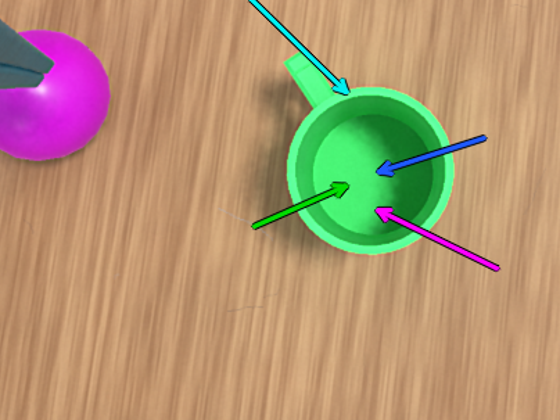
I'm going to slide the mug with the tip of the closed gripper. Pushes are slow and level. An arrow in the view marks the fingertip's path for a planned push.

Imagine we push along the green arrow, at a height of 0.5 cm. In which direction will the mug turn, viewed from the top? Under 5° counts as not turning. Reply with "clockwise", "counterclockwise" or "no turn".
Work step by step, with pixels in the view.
The push goes from (254, 226) to (345, 186).
In the view, it goes mostly right.
The center of mass is at (365, 161).
The push's line passes below the center of mass.
Pushing right, below the center of mass, turns it counterclockwise.
Answer: counterclockwise
